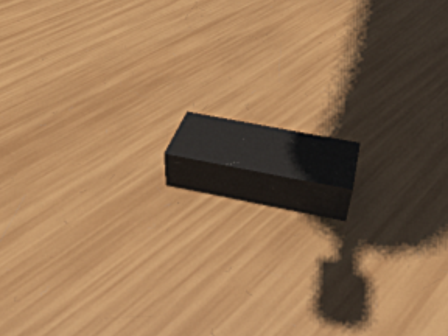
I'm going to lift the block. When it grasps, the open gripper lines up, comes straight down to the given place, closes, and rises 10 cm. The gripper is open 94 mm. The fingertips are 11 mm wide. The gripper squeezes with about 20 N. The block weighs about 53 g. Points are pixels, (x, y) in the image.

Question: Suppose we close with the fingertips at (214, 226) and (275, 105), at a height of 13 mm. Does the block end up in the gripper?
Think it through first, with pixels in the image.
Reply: Way in: clear.
The fingers overlap it by 7 mm from their tips.
Width at the pads: 34 mm
Once gripped, the pads press on it head-on.
Weight: about 53 g
Center of mass: (263, 164), 7 mm horizontally from the middle of where it's gripped
The pads can hold that.
Answer: Yes
